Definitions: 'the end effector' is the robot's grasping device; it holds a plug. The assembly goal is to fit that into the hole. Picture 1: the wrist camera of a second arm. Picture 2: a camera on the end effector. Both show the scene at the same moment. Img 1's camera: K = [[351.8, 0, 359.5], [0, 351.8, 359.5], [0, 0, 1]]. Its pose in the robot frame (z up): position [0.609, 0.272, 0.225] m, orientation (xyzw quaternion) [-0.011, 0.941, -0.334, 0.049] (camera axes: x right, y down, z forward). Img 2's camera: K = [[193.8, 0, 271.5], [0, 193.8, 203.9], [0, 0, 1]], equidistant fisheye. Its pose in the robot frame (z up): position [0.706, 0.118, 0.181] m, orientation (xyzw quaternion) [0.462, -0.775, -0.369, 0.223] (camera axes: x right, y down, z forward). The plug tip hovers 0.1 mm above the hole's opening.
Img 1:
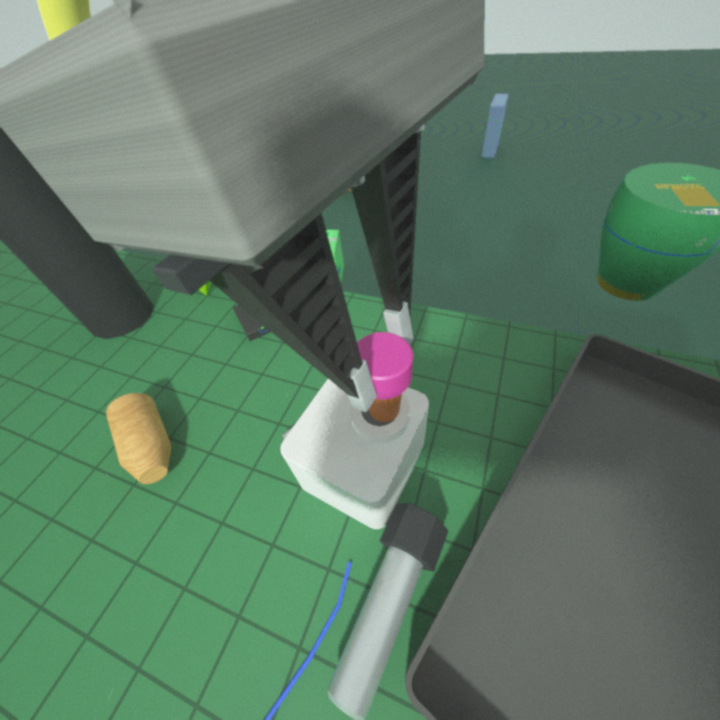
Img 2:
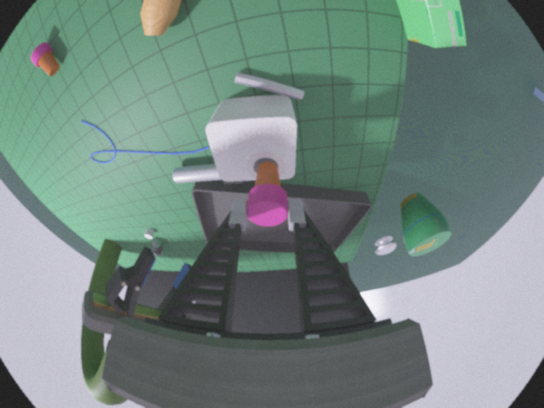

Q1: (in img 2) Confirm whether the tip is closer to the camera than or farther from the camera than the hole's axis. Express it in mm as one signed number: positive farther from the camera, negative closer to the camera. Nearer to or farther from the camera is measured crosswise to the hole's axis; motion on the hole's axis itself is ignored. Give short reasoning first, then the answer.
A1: Img 2: tip at (268, 169), hole at (265, 167)
Img 1: tip at (384, 408), hole at (379, 409)
Let g be the gap along the axis, d the offset away from img 2's camera, and s the offset to the right in img 2
s ≈ 1.8 mm
In img 2 it looks 1.6 mm out along the axis: 0.65 g + 0.76 d - 0.01 s = 1.6
In img 1 it looks 0.3 mm out along the axis: 0.52 g - 0.49 d + 0.7 s = 0.3
Solving: g = 0.1 mm, d = 2.1 mm
Answer: 2.1
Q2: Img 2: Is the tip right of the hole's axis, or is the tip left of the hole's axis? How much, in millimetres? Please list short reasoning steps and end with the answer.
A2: Tip at (268, 169), hole at (265, 167)
Gap along the axis ≈ 0.1 mm
Pushed straight in, it lands at (268, 169)
Its miss has a component of 2.2 px right
Scale that way ≈ 1.21 px/mm
Offset = 2.2 / 1.21 = 1.8 mm
Answer: 1.8 mm right
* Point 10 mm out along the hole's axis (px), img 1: (378, 399)
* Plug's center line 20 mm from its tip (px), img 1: (383, 387)
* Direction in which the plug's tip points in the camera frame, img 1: [0.08, 0.63, 0.77]
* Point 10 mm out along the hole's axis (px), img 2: (265, 175)
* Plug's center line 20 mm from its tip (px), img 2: (267, 186)
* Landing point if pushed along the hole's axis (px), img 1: (384, 408)
